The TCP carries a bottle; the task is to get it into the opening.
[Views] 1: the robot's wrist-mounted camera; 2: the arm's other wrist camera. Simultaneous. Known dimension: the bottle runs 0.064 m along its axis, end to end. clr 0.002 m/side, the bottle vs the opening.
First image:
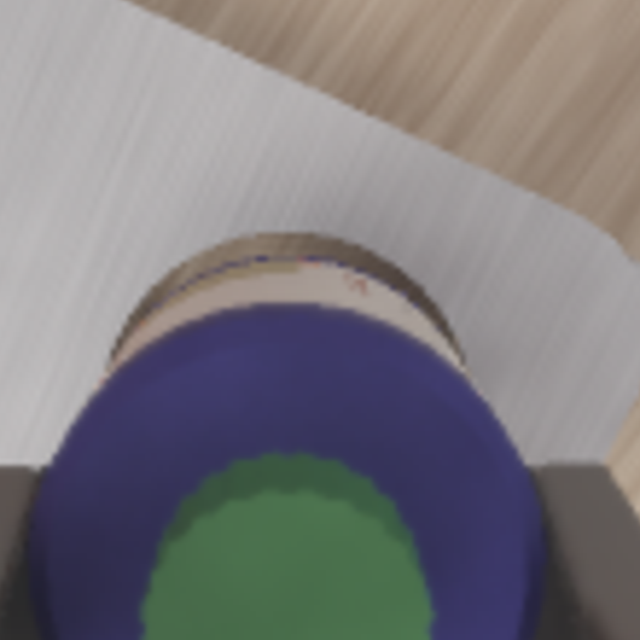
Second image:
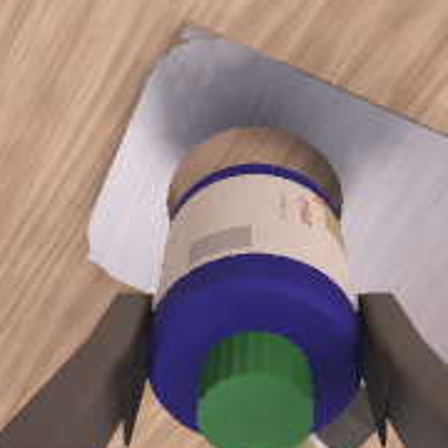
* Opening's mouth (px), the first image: (286, 418)
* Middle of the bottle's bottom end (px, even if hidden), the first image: (286, 438)
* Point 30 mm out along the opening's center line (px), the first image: (286, 477)
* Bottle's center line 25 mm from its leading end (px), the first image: (286, 493)
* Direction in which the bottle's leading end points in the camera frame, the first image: [0.00, -0.22, 0.98]
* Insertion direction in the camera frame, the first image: [0.00, -0.22, 0.98]
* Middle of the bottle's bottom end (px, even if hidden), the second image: (255, 236)
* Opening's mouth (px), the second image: (255, 207)
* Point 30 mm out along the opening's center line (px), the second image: (255, 268)
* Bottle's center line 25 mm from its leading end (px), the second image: (255, 293)
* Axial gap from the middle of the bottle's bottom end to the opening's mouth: 14.2 mm
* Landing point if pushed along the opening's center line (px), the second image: (255, 209)
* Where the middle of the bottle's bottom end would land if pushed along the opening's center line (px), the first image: (286, 413)
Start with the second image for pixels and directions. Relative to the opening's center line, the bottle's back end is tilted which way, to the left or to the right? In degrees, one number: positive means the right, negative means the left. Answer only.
0
